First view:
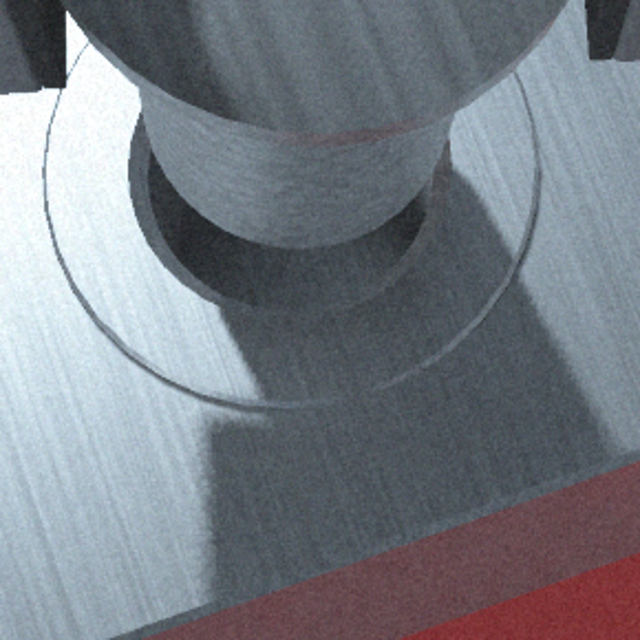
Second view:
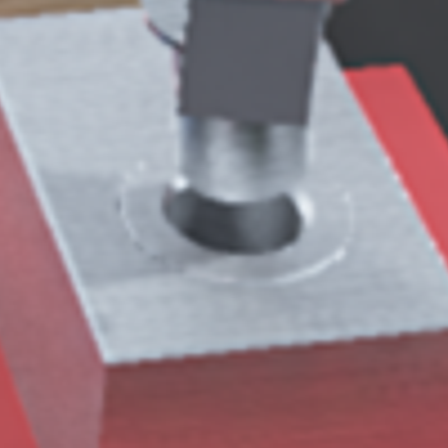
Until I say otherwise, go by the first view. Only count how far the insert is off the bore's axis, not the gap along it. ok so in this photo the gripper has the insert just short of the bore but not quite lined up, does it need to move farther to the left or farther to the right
farther to the left
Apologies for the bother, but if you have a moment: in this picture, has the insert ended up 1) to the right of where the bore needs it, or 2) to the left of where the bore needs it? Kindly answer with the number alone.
1
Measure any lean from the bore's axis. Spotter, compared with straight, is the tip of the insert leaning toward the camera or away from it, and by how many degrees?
Away from the camera, 7°
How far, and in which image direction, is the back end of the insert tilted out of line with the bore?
3° to the right
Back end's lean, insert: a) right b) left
a
